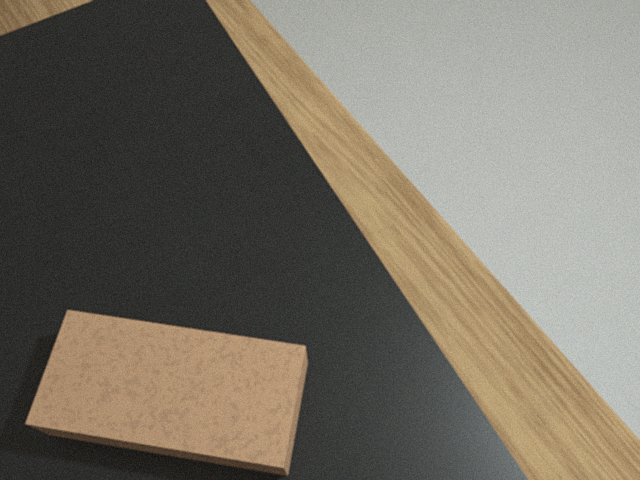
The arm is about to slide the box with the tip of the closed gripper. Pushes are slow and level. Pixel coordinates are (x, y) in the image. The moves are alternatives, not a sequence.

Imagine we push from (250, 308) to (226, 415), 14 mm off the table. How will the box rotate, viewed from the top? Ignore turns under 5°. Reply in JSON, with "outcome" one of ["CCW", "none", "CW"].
{"outcome": "CW"}

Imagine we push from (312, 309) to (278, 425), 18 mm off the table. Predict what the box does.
It slides, and turns clockwise by about 30° (seen from above).
